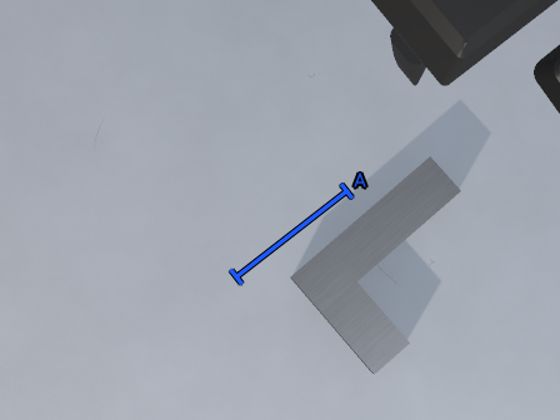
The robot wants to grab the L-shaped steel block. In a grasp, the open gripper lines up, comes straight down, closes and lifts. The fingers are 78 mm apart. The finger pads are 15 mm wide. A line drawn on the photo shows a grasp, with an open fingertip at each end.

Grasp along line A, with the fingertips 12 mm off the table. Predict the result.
The fingers miss it, and close on air.
